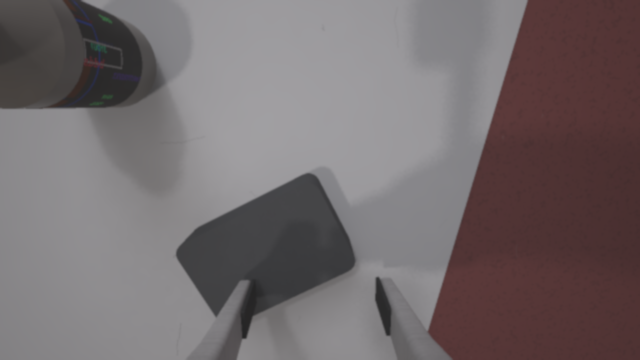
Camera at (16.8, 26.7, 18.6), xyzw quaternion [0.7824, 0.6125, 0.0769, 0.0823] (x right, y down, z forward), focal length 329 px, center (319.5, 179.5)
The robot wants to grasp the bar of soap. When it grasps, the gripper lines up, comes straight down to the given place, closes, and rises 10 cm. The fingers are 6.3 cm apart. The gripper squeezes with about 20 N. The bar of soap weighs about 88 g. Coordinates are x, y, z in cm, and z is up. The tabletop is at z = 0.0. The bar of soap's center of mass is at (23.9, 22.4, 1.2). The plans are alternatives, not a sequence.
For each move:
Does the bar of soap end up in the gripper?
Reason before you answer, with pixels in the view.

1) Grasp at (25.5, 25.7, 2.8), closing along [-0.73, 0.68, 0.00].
Open fingertips: (306, 319) and (365, 223)
Their height above the table: 2.8 cm
Way in: clear.
Between the pads: nothing. They close 0.3 cm short of it.
Answer: No

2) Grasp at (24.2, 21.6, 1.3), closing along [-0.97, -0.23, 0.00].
Open fingertips: (228, 208) and (283, 299)
Their height above the table: 1.3 cm
Way in: clear.
The fingers overlap it by 1.2 cm from their tips.
Width at the pads: 5.3 cm
Once gripped, the pads press on it head-on.
Weight: about 88 g
Center of mass: (269, 248), 0.8 cm horizontally from the middle of where it's gripped
The pads can hold that.
Answer: Yes

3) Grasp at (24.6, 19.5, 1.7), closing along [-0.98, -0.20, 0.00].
Open fingertips: (193, 226) and (248, 318)
Their height above the table: 1.7 cm
Way in: clear.
The fingers overlap it by 0.8 cm from their tips.
Width at the pads: 5.3 cm
Once gripped, the pads press on it head-on.
Weight: about 88 g
Center of mass: (269, 248), 3.0 cm horizontally from the middle of where it's gripped
The pads can hold that.
Answer: Yes

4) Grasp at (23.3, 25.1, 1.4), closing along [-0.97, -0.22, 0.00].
Open fingertips: (286, 179) and (338, 274)
Their height above the table: 1.4 cm
Way in: clear.
The fingers overlap it by 1.1 cm from their tips.
Width at the pads: 5.3 cm
Once gripped, the pads press on it head-on.
Weight: about 88 g
Center of mass: (269, 248), 2.8 cm horizontally from the middle of where it's gripped
The pads can hold that.
Answer: Yes

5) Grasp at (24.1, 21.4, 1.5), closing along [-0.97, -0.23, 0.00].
Open fingertips: (224, 209) and (280, 302)
Their height above the table: 1.5 cm
Way in: clear.
The fingers overlap it by 0.9 cm from their tips.
Width at the pads: 5.3 cm
Once gripped, the pads press on it head-on.
Weight: about 88 g
Center of mass: (269, 248), 1.0 cm horizontally from the middle of where it's gripped
The pads can hold that.
Answer: Yes
